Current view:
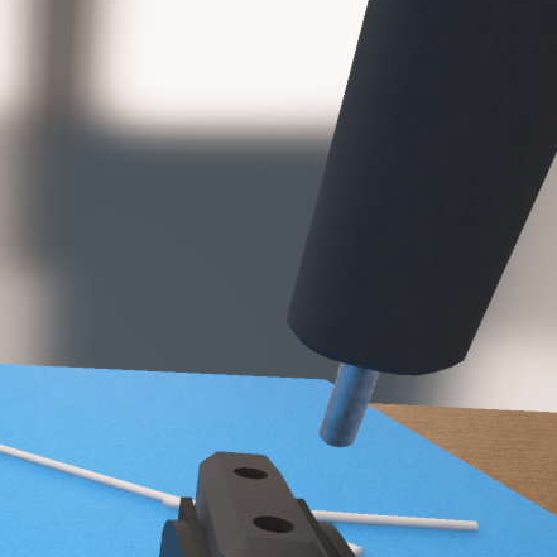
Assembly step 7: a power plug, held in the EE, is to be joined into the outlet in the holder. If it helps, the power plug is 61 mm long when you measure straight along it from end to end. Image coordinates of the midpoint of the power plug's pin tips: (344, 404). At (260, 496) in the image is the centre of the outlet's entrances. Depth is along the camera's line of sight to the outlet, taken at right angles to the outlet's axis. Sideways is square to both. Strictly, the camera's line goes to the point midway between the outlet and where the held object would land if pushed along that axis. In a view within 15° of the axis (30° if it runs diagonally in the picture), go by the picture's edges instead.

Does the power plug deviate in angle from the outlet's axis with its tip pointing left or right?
left
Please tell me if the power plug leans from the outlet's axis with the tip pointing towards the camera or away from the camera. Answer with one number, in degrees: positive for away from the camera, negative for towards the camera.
17.5
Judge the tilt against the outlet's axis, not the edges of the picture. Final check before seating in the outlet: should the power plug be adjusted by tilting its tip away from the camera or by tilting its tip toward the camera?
It should be adjusted by tilting its tip 17.5° toward the camera.
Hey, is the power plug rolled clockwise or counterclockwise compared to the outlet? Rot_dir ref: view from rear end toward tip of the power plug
clockwise
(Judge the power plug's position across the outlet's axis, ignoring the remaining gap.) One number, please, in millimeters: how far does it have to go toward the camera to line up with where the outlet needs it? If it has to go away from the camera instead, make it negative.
+8.2 mm
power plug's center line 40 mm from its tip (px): (454, 83)
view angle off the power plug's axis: 60.8 degrees
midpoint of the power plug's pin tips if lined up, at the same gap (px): (273, 409)
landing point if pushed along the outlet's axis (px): (330, 488)
